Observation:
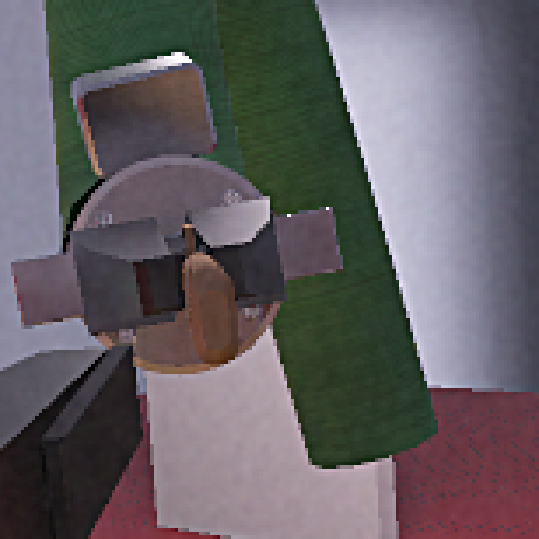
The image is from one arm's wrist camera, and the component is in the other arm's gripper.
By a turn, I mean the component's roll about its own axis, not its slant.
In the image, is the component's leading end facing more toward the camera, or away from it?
toward

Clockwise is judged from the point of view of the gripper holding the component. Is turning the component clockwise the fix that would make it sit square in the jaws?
yes
